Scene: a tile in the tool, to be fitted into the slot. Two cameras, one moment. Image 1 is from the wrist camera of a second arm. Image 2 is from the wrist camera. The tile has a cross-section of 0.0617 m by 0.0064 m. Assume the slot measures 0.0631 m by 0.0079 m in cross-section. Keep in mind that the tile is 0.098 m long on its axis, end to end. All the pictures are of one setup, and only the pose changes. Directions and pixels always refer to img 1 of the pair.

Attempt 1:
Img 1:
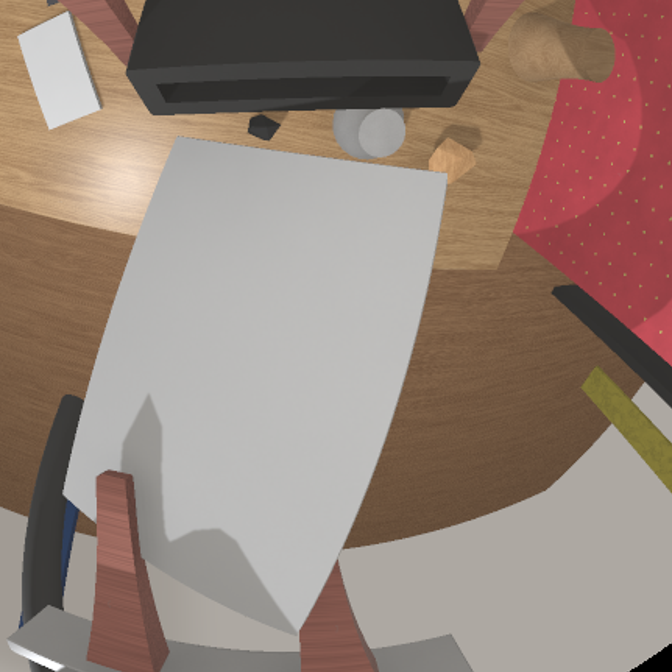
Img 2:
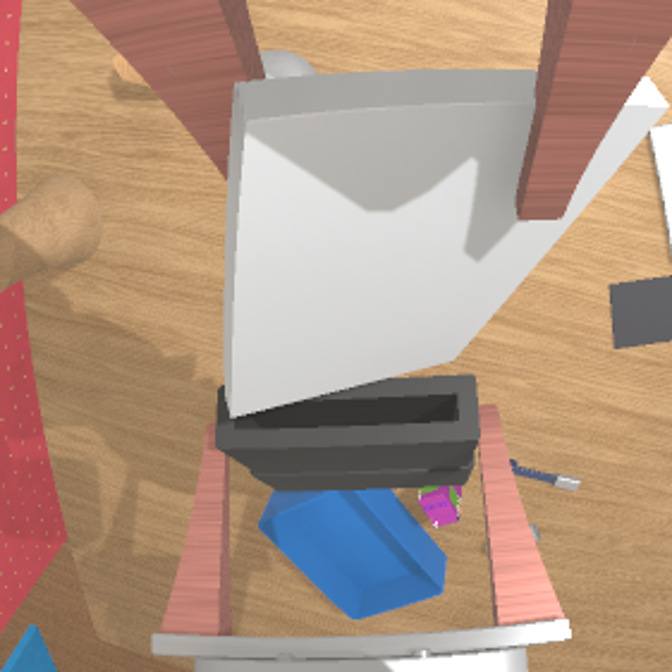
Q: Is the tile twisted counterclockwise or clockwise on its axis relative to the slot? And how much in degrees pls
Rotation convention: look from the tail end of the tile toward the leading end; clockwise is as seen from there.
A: 18° counterclockwise
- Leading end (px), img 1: (297, 158)
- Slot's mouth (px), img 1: (304, 88)

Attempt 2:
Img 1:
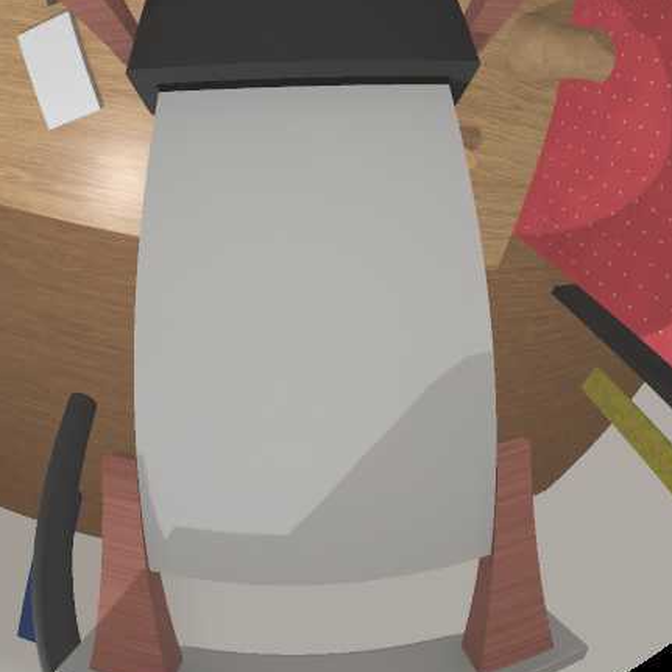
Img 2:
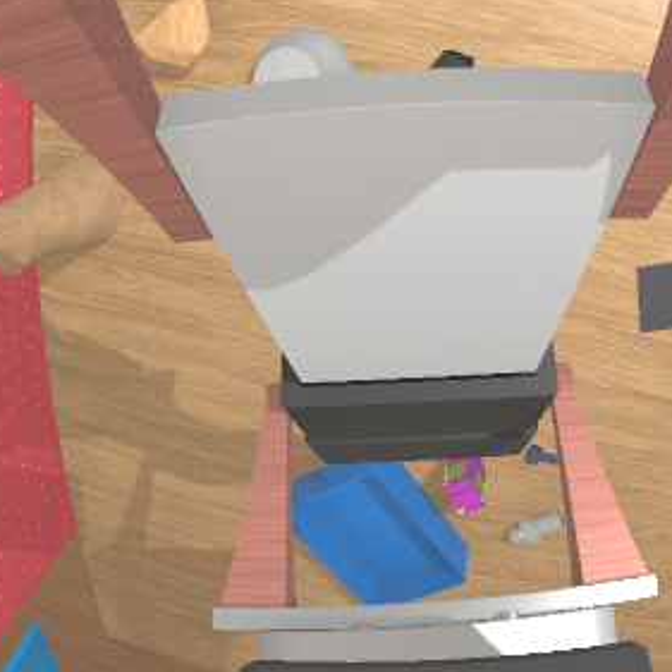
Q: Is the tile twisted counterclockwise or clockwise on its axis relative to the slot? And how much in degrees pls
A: 0°
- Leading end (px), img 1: (304, 94)
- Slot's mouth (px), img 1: (304, 88)

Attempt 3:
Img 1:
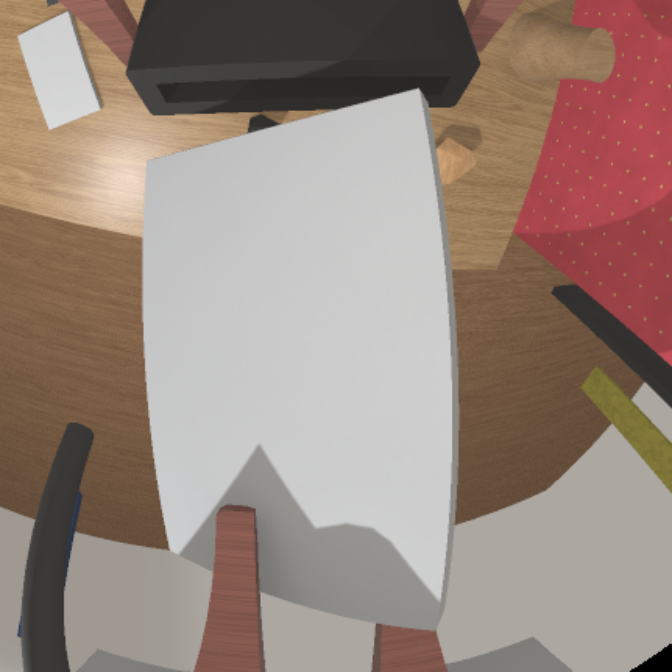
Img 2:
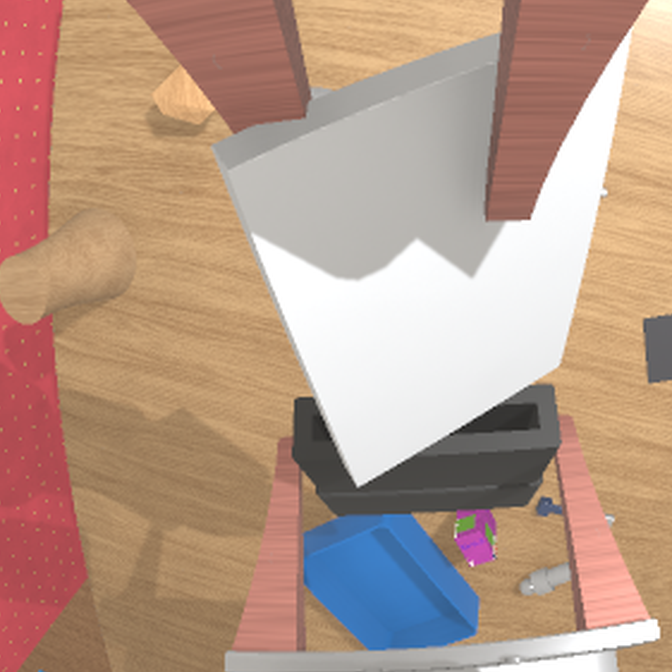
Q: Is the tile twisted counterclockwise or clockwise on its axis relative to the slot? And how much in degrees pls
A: 30° counterclockwise
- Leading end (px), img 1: (263, 135)
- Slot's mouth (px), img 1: (304, 88)

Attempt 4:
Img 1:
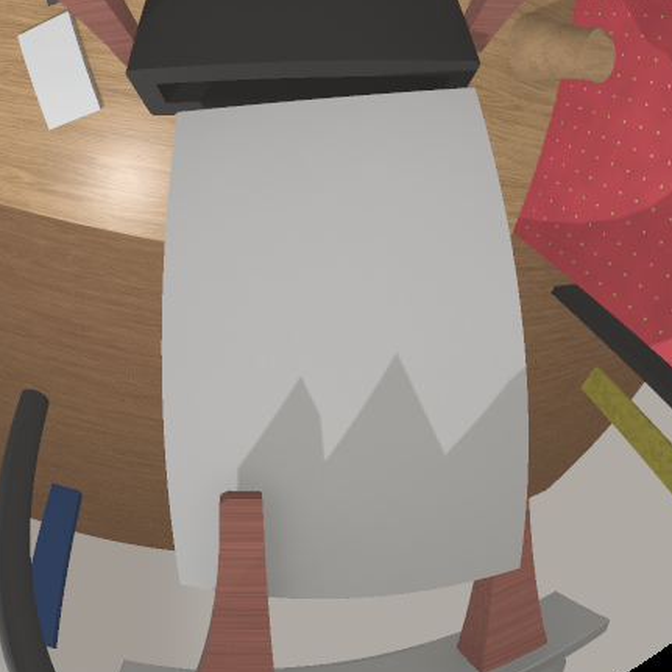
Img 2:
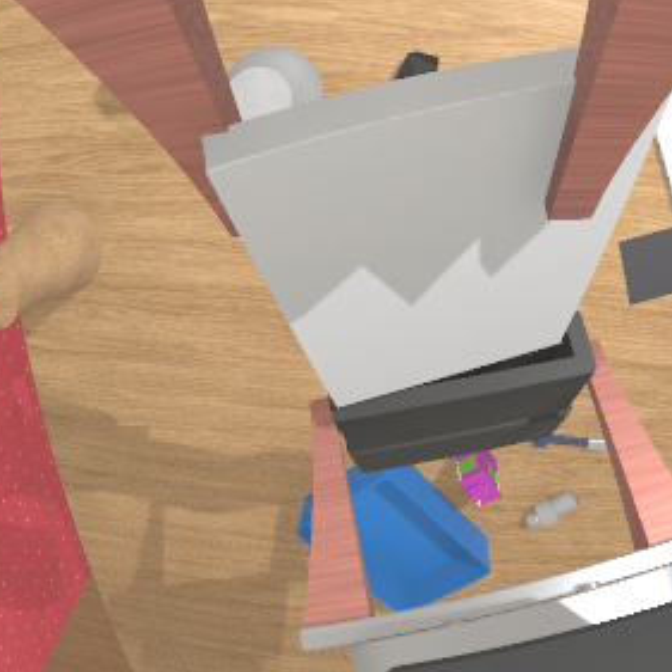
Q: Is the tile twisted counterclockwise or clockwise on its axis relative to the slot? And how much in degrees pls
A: 6° counterclockwise
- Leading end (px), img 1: (326, 105)
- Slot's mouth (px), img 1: (304, 88)

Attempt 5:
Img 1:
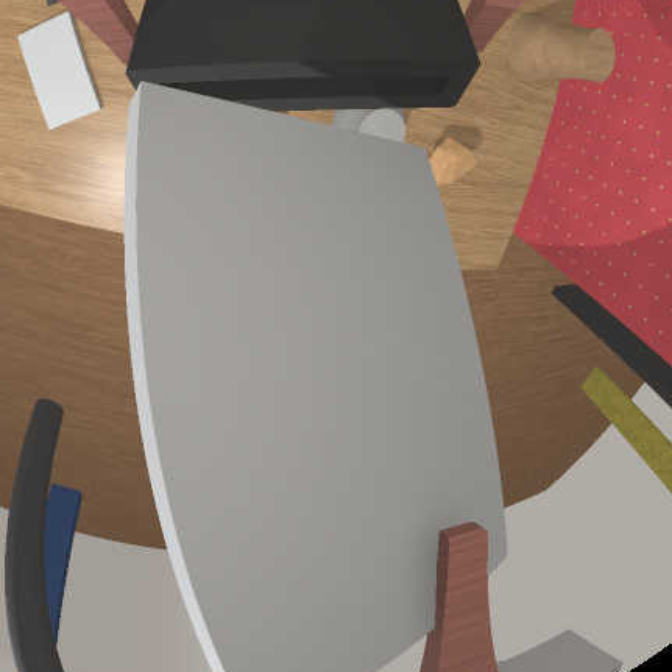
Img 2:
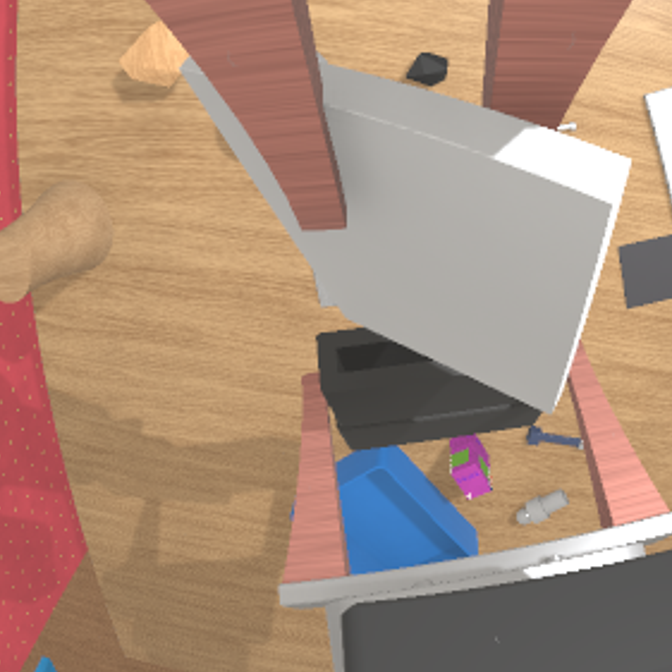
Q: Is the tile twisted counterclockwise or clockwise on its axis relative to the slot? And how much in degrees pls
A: 37° clockwise
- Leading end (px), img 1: (308, 130)
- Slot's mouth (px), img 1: (304, 88)
